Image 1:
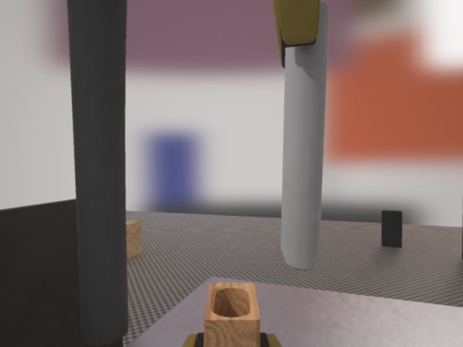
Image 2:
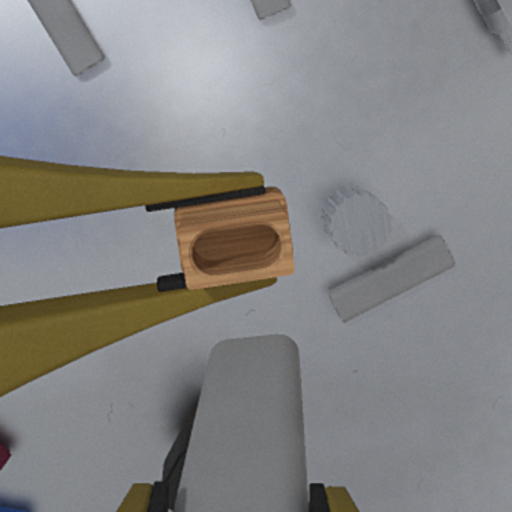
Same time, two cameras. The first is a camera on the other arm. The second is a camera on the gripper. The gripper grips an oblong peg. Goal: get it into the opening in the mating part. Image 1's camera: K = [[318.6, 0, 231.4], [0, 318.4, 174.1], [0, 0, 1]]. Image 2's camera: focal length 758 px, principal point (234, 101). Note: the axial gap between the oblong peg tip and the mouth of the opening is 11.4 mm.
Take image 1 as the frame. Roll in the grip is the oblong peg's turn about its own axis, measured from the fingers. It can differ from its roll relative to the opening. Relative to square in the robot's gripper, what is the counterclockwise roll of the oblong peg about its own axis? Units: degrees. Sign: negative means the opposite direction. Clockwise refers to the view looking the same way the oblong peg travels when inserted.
8
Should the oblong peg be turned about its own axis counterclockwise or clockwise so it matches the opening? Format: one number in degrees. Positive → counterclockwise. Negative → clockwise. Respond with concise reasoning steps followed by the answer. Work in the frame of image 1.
Across its tip, its midline runs from (285, 257) to (310, 257)
Matched to the opening, that would run from (285, 257) to (310, 257)
So it's rolled about 0°
Answer: 0
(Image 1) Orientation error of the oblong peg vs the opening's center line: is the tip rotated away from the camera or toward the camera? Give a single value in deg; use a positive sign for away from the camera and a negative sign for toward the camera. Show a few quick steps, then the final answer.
If it were straight, the oblong peg would be seen about 73° from end-on
It's seen about 67° from end-on
Its rear end leans 73 - 67 = 6° toward the camera, so its tip points away from the camera
Answer: 6
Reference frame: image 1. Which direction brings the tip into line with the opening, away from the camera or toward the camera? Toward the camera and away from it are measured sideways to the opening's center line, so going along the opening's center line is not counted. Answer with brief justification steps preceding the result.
Image 1: tip at (298, 257), opening at (231, 299)
Image 2: tip at (254, 355), opening at (237, 250)
Let g be the gap along the axis, d the offset away from image 1's camera, and s the offset to the right in image 1
s ≈ 18.0 mm
In image 1 it looks 10.6 mm out along the axis: 0.91 g + 0.4 d - 0.04 s = 10.6
In image 2 it looks -0.7 mm across the axis (right is positive): 0.99 d - 0.16 s = -0.7
Solving: g = 11.5 mm, d = 2.2 mm
Answer: Toward
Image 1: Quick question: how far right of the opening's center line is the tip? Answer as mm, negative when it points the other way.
18.0
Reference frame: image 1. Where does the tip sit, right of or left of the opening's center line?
Right
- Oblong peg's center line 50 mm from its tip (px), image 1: (304, 66)
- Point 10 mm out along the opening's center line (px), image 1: (231, 262)
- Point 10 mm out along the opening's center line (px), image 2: (239, 263)
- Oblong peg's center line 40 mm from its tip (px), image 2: (244, 468)
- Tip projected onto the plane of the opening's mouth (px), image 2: (250, 334)
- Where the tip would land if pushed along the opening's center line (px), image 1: (297, 298)
